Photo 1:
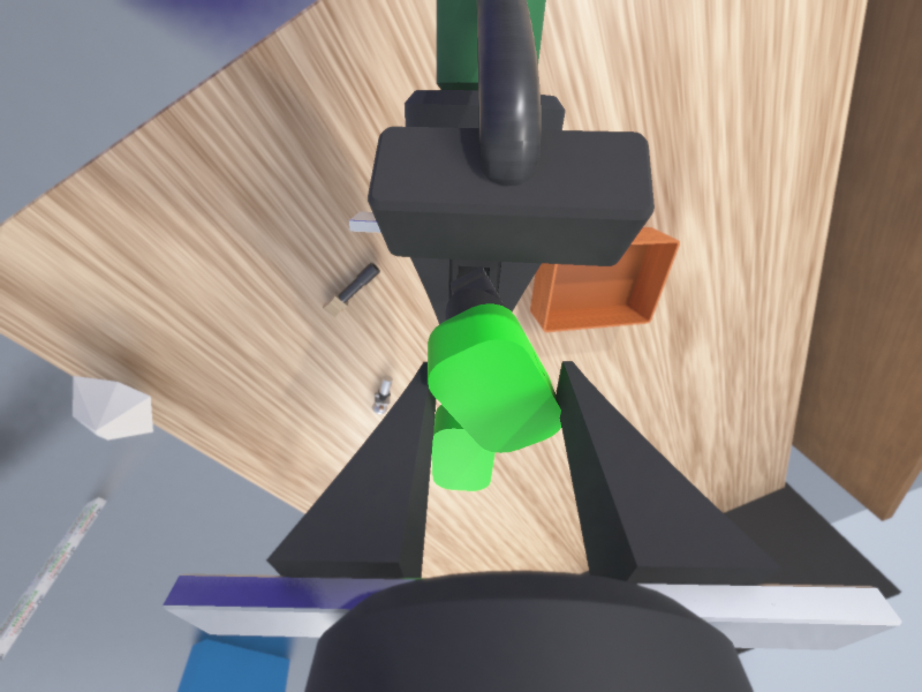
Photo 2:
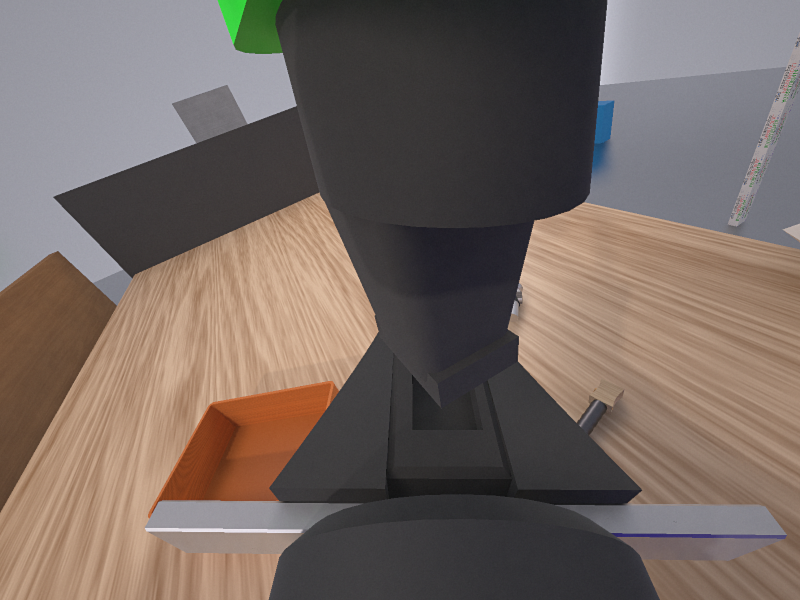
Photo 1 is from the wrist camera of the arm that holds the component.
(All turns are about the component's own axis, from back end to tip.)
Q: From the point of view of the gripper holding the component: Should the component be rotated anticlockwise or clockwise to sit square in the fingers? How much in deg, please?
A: clockwise, 27°

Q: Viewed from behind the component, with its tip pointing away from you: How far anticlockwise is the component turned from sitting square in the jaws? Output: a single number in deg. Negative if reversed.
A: 27

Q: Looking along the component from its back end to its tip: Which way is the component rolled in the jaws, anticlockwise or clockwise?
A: anticlockwise
